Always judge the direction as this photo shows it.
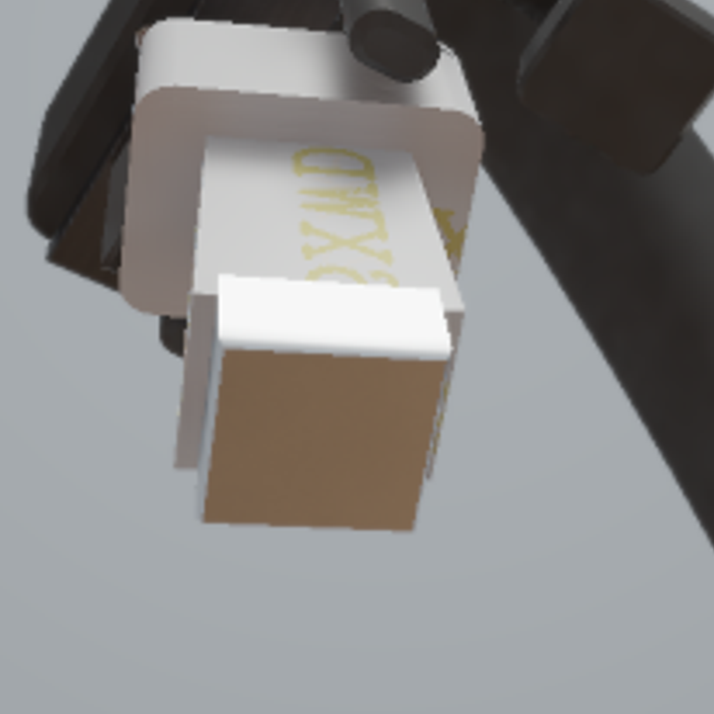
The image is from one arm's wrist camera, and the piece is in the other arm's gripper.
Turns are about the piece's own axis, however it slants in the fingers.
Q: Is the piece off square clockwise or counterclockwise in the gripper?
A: Counterclockwise
